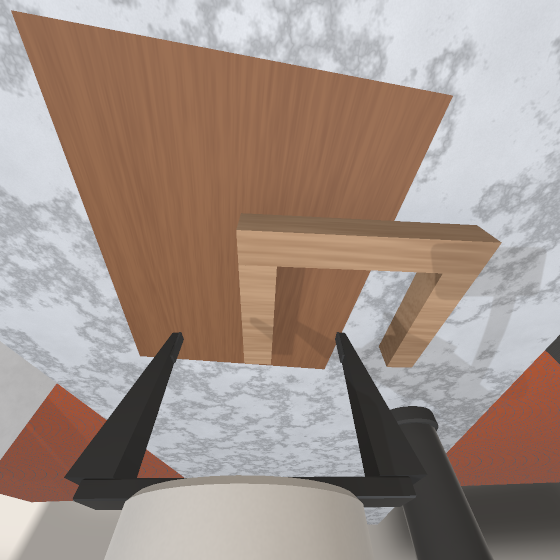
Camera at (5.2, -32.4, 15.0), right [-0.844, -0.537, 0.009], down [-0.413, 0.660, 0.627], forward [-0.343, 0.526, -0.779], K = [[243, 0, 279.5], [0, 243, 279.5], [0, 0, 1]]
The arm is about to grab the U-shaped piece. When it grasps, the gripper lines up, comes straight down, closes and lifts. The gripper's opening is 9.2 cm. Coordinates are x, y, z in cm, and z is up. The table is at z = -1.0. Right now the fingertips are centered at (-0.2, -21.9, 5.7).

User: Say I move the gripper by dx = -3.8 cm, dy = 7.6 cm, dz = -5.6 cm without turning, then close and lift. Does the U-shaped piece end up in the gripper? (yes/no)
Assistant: yes
